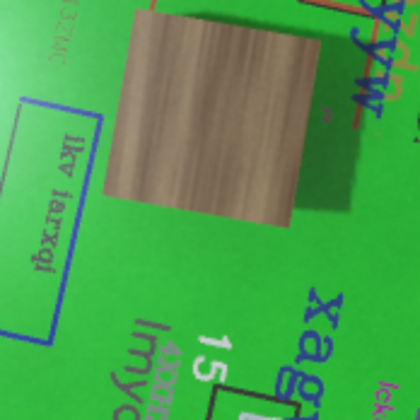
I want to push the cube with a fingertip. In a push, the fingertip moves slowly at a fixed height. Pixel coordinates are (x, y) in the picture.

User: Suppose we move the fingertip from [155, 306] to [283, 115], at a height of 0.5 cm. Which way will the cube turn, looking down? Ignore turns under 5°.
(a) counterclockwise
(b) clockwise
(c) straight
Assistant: a

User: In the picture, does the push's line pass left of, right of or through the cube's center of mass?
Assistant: Right of it

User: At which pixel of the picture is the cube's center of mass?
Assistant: [210, 114]

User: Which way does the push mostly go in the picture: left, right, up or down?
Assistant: up
